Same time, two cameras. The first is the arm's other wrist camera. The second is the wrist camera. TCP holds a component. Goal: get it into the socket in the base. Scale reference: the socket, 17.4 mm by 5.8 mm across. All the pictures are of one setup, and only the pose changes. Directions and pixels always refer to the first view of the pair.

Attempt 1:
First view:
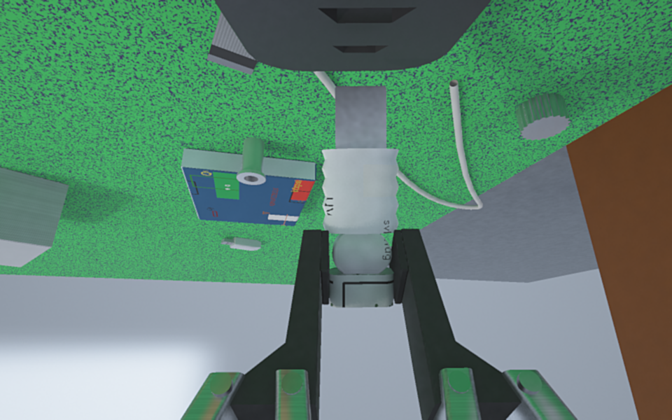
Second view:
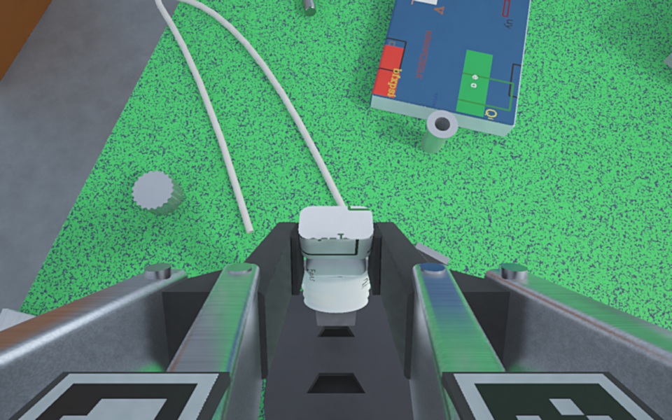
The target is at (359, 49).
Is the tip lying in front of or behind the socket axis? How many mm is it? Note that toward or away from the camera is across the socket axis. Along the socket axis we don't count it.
0.0 mm

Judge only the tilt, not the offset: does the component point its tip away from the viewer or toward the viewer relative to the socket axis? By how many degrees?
0 degrees
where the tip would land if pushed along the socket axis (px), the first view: (359, 49)

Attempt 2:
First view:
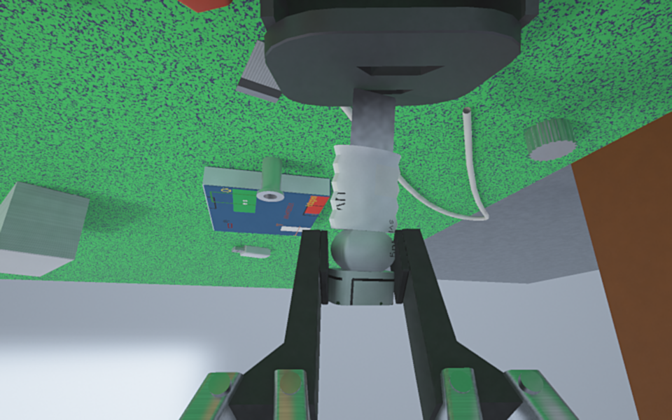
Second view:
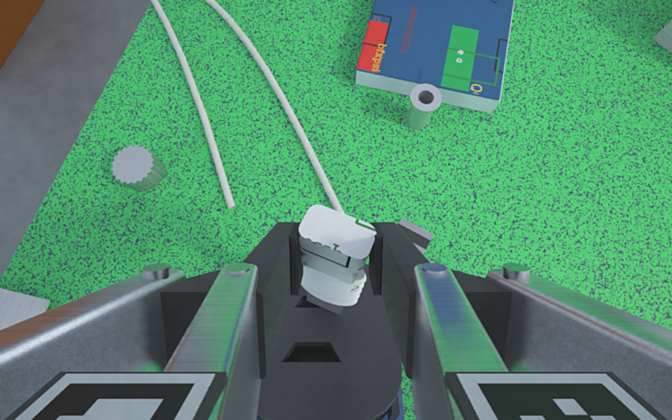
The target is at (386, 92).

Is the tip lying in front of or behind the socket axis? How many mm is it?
in front, 2.0 mm

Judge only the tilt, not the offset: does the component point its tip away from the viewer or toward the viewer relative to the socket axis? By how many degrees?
away, 9 degrees
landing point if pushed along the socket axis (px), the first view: (371, 91)

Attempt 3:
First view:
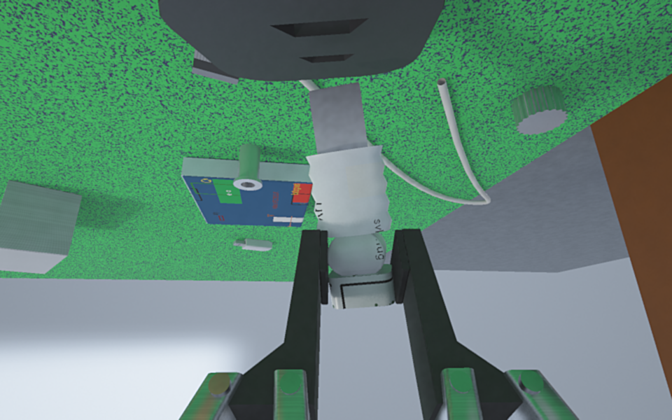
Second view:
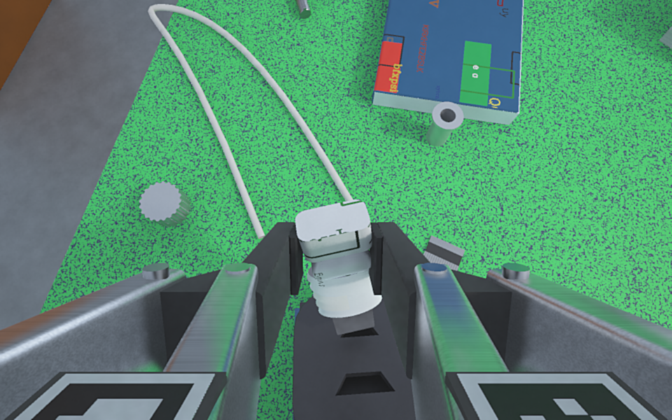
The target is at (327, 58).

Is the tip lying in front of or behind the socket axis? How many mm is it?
in front, 1.8 mm

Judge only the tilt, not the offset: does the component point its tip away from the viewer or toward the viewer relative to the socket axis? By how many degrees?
toward, 2 degrees
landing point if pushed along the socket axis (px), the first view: (333, 56)

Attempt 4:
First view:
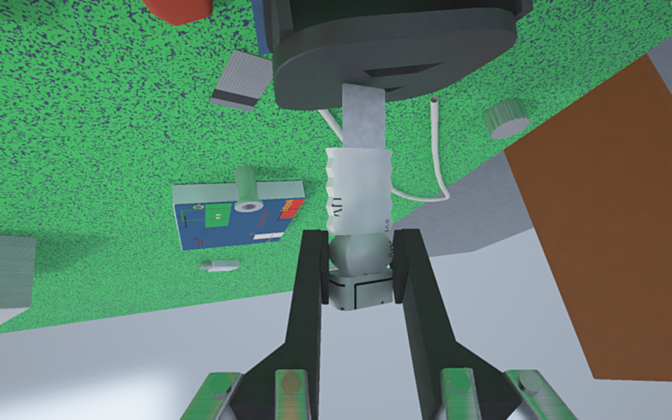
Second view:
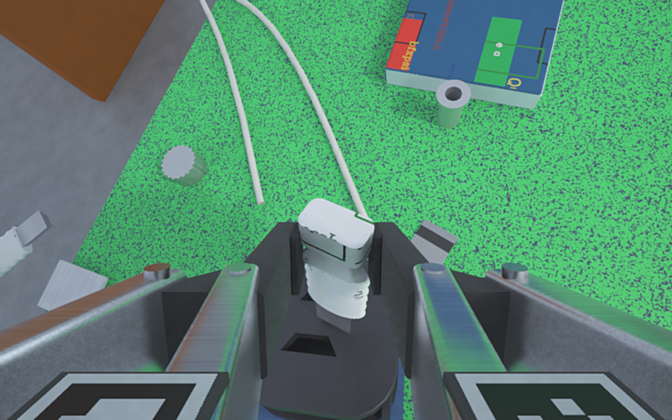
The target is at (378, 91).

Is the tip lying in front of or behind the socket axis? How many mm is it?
in front, 13.4 mm

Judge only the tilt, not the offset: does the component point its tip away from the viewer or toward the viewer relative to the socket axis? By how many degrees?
away, 2 degrees
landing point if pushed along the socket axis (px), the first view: (359, 84)
